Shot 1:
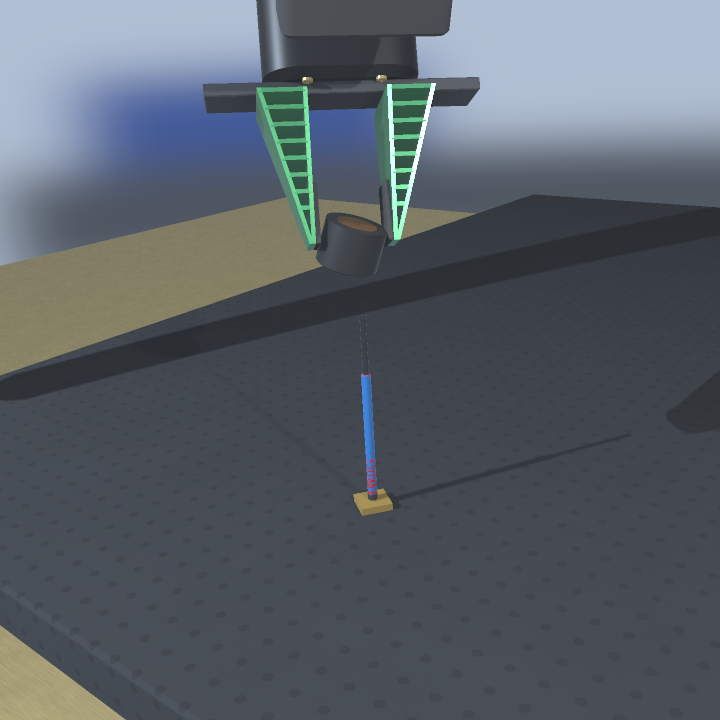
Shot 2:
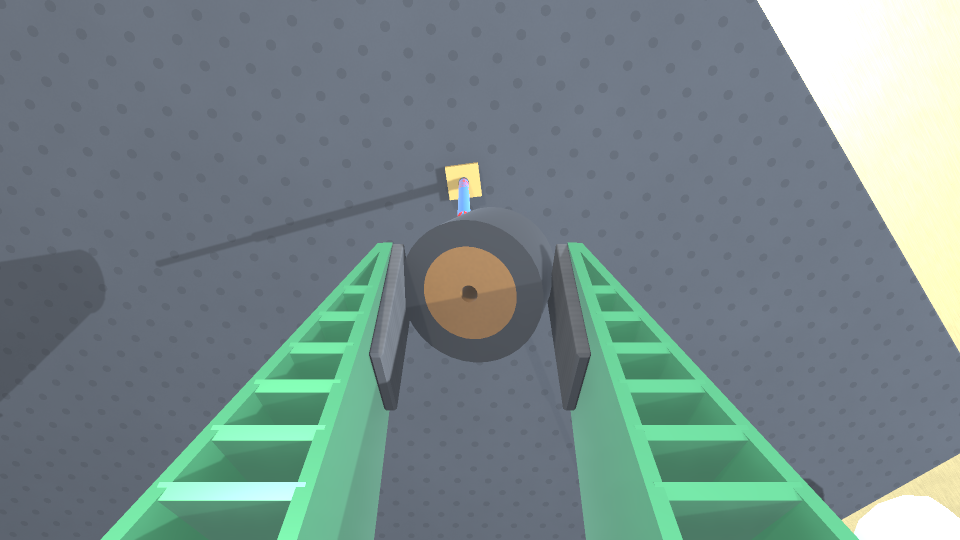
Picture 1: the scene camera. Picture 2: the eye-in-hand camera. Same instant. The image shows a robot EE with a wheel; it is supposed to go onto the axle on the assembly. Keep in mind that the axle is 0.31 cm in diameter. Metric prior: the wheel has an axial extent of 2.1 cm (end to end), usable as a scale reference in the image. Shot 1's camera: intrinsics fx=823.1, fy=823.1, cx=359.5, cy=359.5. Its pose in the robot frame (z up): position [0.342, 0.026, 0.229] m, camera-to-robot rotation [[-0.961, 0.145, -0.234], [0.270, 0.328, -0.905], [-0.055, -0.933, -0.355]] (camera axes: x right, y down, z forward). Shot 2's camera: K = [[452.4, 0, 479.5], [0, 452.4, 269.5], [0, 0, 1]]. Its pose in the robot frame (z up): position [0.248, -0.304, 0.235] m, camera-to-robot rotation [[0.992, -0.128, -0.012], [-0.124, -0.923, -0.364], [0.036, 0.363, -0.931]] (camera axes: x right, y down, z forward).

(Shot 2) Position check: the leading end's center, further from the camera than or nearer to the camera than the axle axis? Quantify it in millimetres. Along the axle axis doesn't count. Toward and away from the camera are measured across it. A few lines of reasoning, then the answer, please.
Shot 2: leading end at (494, 267), axle at (464, 244)
Shot 1: leading end at (345, 265), axle at (362, 314)
Let g be the gap along the axis, d the offset away from shot 2's camera, and s the offset to the right in shot 2
s ≈ 7.4 mm
In shot 2 it looks 5.6 mm out along the axis: 0.31 g + 0.95 d - 0.08 s = 5.6
In shot 1 it looks 23.7 mm out along the axis: 0.95 g + 0.3 d - 0.07 s = 23.7
Solving: g = 26.1 mm, d = -2.0 mm
Final answer: 2.0 mm nearer

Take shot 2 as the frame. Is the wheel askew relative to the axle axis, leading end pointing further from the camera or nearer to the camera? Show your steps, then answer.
Leading end at (494, 267)
20 mm back along its center line: (470, 292)
If it were straight, that would be at (500, 303)
The difference has a component of 11.7 px nearer to the camera
At about 4.51 px/mm, that's 11.7 / 4.51 = 2.6 mm
Its tail end leans asin(2.6 / 20) = 7° that way, so its leading end points further from the camera
Final answer: further

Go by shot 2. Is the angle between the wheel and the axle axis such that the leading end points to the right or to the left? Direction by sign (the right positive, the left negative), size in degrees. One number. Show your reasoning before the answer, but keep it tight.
Leading end at (494, 267)
20 mm back along its center line: (470, 292)
If it were straight, that would be at (500, 303)
The difference has a component of 28.9 px to the left
At about 4.96 px/mm, that's 28.9 / 4.96 = 5.8 mm
Its tail end leans asin(5.8 / 20) = 17° that way, so its leading end points to the right
Final answer: 17

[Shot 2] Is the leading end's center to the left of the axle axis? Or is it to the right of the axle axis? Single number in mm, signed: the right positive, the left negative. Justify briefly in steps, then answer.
Leading end at (494, 267), axle at (464, 244)
Gap along the axis ≈ 25.9 mm
Pushed straight on, it lands at (488, 236)
Its miss has a component of 24.8 px to the right
Scale that way ≈ 3.37 px/mm
Offset = 24.8 / 3.37 = 7.4 mm
Final answer: 7.4
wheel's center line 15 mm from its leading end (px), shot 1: (353, 236)
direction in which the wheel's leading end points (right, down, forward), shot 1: [-0.26, 0.88, 0.40]
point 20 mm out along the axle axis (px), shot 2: (464, 269)
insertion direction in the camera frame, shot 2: [-0.04, -0.36, 0.93]
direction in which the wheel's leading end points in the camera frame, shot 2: [0.27, -0.25, 0.93]
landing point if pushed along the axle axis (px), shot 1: (348, 317)

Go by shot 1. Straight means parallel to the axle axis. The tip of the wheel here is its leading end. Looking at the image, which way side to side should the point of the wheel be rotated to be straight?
Right

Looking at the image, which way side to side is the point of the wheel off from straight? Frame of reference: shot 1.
Left
